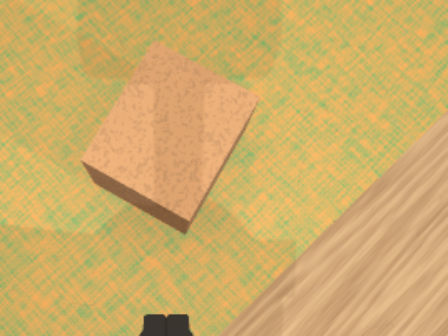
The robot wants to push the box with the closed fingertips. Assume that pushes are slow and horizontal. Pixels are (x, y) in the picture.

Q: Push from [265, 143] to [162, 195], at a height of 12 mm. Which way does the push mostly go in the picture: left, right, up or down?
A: left

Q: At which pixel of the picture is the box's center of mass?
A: [170, 143]

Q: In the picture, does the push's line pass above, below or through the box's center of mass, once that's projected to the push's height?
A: Below it

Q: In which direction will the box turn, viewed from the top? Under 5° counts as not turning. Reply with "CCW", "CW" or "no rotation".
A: CW
